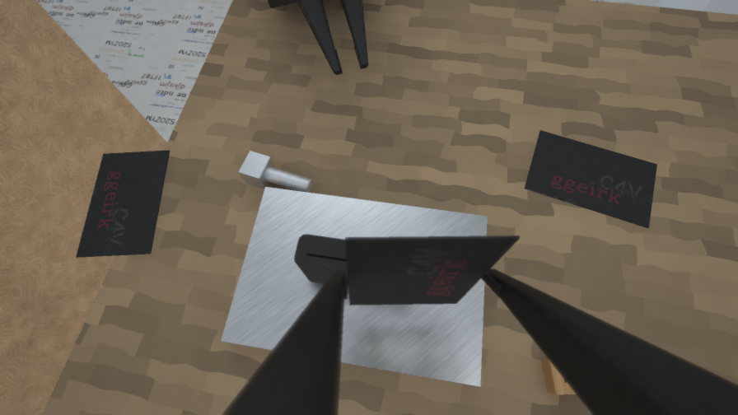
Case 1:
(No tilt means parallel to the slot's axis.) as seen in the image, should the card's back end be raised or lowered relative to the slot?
it should be lowered.
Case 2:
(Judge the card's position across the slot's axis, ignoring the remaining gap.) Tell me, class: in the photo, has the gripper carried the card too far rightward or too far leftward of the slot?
It has carried it too far rightward.
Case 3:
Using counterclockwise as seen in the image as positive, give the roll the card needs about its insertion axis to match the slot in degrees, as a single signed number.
-10
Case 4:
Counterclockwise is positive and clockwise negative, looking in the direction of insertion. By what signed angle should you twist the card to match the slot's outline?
-10°
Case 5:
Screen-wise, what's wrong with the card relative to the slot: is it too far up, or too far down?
It's too far down on the screen.
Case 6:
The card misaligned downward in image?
Yes
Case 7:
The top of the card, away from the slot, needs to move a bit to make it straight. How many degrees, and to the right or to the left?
3° to the left
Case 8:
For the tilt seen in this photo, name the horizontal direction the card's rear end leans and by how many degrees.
Right, 3°
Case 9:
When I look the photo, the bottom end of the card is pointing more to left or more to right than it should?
left
